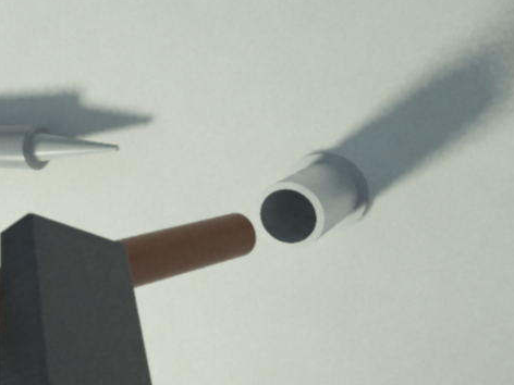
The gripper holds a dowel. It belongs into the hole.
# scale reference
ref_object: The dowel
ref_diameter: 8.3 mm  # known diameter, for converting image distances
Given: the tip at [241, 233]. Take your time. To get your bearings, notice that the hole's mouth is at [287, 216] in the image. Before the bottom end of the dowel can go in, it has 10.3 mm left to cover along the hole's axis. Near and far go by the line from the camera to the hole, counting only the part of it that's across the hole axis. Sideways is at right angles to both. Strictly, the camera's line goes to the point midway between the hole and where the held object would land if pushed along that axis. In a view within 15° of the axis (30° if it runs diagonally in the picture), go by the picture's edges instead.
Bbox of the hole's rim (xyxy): [259, 188, 316, 243]
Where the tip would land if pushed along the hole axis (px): [263, 220]
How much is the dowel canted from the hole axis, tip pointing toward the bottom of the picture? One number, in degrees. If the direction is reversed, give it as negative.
11
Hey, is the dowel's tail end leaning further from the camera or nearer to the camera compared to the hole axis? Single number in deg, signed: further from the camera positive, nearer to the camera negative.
10
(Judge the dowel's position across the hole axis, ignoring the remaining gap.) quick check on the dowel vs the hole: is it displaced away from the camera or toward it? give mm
away from the camera, 5 mm
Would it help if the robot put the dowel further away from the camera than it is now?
No
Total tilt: 14°
